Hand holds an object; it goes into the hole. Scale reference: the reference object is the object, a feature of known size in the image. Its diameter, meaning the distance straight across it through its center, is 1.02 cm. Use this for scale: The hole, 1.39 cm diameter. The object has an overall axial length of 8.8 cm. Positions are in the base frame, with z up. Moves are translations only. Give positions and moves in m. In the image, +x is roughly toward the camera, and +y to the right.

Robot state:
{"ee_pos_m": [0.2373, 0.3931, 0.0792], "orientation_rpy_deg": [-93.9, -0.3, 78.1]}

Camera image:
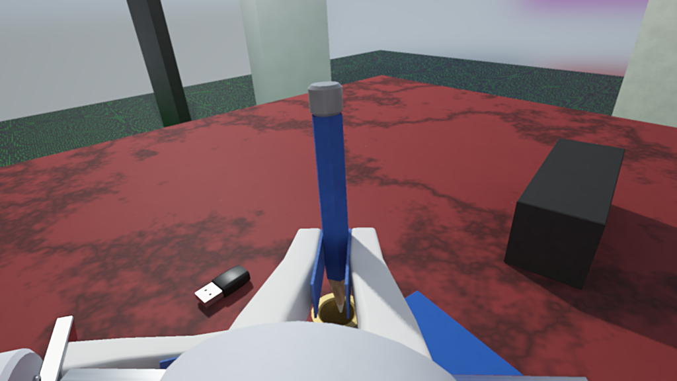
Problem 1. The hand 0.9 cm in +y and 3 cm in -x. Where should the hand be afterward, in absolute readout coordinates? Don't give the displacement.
[0.2073, 0.4021, 0.0792]
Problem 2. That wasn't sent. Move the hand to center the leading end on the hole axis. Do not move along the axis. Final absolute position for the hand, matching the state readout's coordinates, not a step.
[0.2368, 0.3916, 0.0792]
